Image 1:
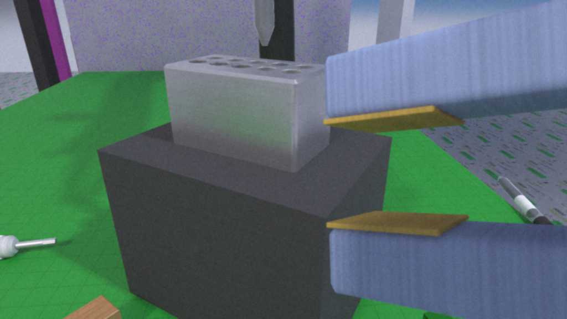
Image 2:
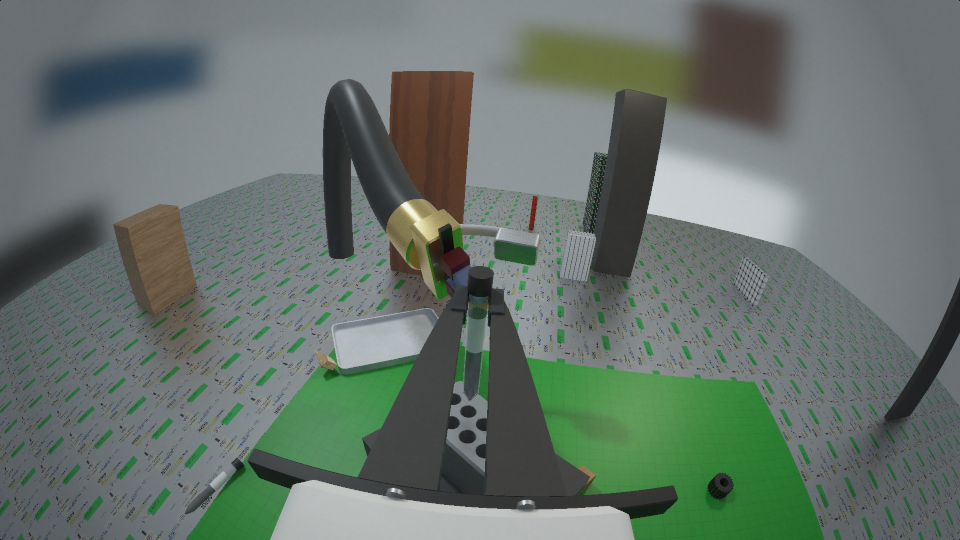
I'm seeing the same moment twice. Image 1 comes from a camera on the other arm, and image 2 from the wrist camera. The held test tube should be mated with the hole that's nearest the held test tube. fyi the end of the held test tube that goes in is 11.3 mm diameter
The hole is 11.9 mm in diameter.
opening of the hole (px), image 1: (265, 68)
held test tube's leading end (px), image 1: (264, 45)
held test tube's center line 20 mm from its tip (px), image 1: (263, 6)
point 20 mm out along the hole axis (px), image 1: (264, 31)
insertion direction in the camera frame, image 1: [0.00, 0.91, 0.42]
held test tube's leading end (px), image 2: (469, 399)
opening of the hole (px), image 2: (468, 411)
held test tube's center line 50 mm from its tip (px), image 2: (474, 349)
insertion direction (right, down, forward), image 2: [-0.08, 0.90, 0.44]
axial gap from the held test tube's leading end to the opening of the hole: 12.6 mm
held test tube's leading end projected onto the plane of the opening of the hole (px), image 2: (468, 410)
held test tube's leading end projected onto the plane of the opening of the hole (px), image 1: (265, 68)
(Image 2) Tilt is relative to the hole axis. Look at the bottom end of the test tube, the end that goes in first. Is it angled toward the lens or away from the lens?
away
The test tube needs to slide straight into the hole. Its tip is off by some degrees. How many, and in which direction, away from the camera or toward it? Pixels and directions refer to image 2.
4 degrees, away from the camera.
